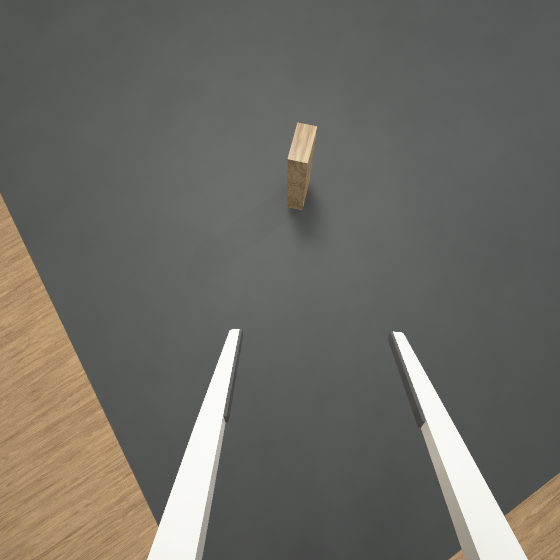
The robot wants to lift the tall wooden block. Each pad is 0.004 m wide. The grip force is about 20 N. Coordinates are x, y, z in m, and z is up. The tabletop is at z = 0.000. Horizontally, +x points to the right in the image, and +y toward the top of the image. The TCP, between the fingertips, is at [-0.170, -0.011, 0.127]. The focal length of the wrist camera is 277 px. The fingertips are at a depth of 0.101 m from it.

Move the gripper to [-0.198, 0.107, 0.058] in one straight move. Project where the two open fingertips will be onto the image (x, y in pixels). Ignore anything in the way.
[223, 159] and [299, 159]

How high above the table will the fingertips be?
0.058 m

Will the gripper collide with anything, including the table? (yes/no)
yes

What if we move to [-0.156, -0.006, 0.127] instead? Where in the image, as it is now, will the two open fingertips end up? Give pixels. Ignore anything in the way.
[280, 315] and [426, 318]

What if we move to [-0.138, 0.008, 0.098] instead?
[319, 291] and [431, 292]
